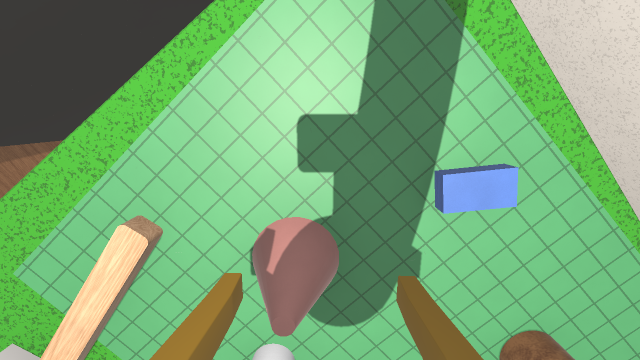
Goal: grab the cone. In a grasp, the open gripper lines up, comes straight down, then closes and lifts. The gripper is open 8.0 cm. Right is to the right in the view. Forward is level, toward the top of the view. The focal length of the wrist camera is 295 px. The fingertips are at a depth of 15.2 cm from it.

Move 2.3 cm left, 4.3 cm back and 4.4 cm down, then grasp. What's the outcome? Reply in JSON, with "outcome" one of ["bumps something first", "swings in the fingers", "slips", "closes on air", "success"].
{"outcome": "success"}

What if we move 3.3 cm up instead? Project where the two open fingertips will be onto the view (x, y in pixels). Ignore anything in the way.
(220, 332) and (417, 336)

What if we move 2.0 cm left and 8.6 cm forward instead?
(188, 116) and (363, 119)

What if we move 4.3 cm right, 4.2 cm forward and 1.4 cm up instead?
(325, 217) and (507, 220)

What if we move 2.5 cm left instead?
(194, 285) and (349, 288)
